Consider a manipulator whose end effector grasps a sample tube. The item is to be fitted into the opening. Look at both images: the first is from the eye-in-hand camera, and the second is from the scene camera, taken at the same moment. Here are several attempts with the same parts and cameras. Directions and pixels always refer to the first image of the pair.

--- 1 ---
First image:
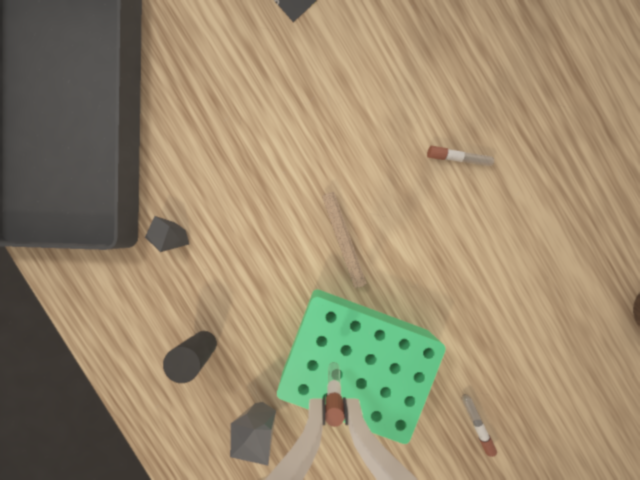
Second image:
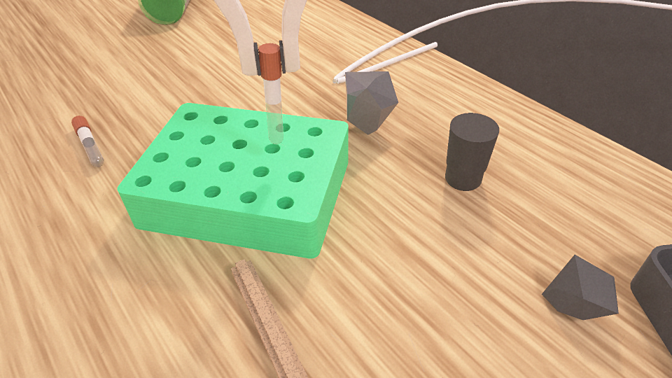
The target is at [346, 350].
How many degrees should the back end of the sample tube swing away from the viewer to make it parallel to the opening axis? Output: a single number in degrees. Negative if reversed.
+1
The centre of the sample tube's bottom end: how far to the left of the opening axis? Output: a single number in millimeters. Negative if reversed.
+11.2
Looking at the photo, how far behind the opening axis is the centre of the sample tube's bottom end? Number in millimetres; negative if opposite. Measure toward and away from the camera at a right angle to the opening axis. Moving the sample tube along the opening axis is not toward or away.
+2.0
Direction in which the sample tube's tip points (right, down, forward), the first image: [0.04, -0.02, 1.00]

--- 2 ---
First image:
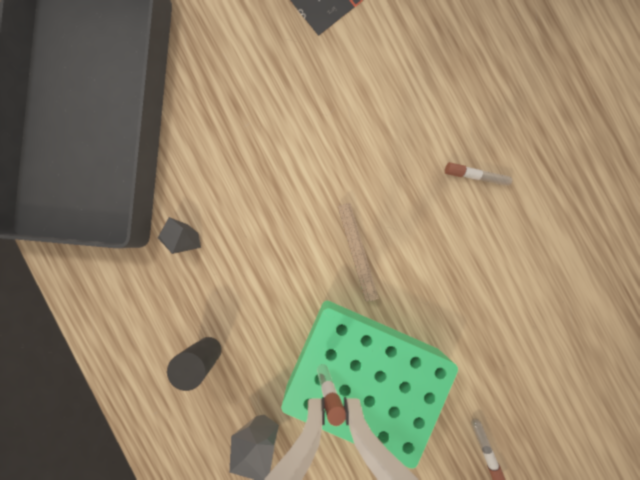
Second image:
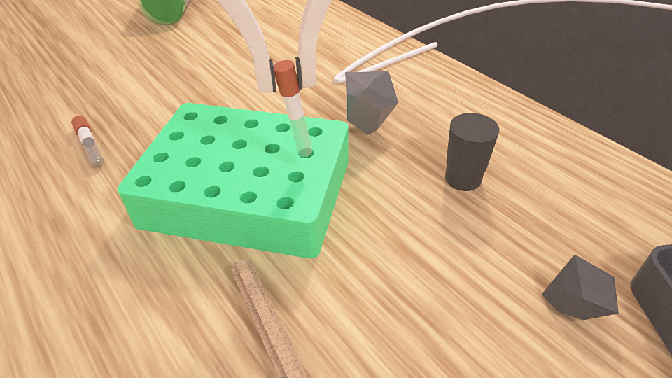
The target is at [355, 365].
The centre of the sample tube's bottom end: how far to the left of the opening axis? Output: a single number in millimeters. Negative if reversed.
+25.3
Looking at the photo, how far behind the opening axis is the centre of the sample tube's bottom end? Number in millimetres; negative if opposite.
-7.4
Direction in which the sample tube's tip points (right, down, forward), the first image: [-0.13, 0.01, 0.99]

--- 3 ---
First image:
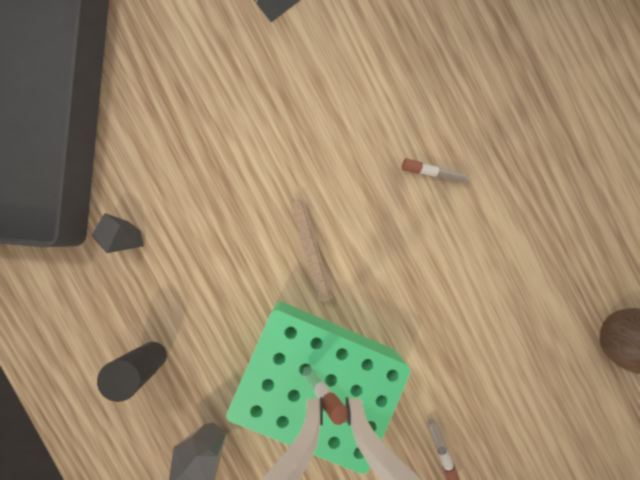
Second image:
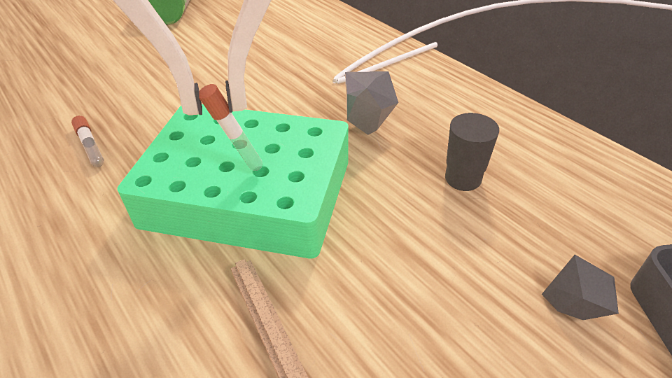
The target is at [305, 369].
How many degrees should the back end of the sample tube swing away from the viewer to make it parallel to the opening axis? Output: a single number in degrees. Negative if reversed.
+2
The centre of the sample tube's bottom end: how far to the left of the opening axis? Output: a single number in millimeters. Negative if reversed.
-1.2
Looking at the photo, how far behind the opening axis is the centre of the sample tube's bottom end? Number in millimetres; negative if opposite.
-1.3
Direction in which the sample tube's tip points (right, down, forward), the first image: [-0.35, 0.03, 0.94]

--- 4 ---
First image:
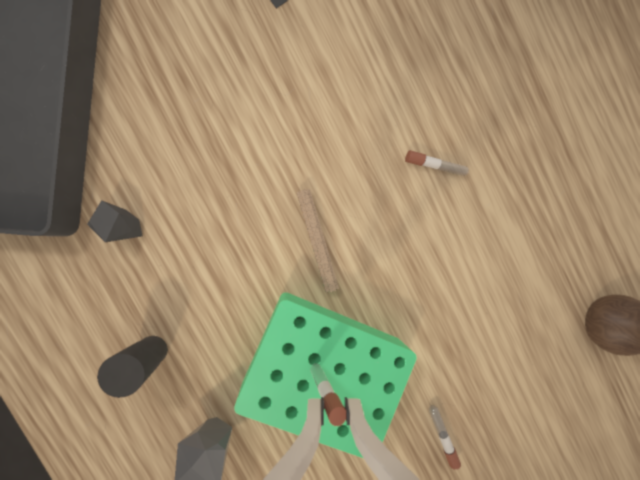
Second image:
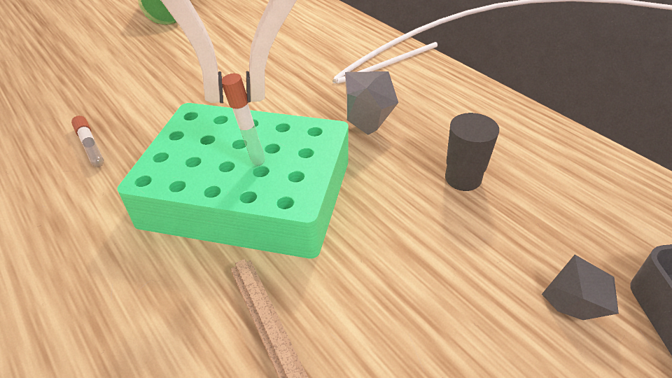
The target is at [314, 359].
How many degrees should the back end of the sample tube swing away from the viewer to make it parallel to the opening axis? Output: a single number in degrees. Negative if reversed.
-2
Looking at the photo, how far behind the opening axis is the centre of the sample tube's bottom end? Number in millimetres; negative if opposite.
+5.0
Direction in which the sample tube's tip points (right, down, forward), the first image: [-0.23, 0.00, 0.97]

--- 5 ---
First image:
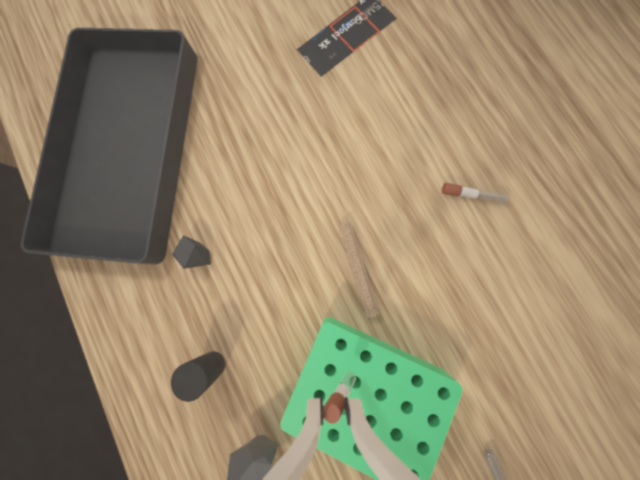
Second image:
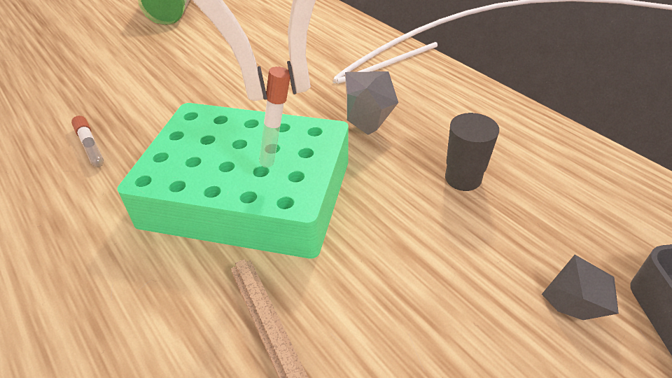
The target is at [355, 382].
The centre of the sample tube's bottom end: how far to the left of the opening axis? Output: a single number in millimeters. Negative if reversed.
+2.1
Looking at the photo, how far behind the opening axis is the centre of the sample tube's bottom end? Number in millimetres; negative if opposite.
-9.4
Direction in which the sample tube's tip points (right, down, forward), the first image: [0.30, 0.12, 0.95]

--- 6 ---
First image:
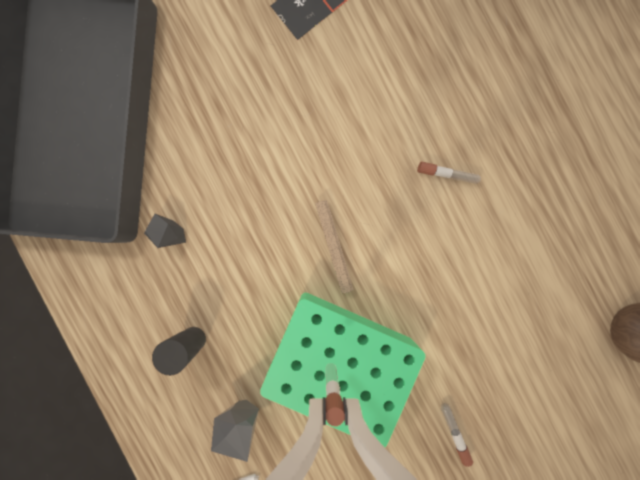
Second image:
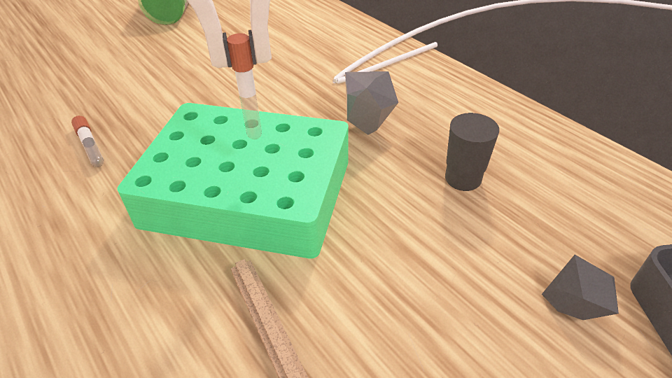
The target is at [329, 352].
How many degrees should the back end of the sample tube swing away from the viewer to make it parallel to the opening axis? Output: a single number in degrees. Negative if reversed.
0
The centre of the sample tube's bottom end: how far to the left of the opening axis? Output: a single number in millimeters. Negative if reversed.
0.0
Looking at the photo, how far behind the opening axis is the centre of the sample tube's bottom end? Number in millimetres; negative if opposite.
0.0
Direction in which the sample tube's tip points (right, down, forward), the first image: [0.00, 0.00, 1.00]
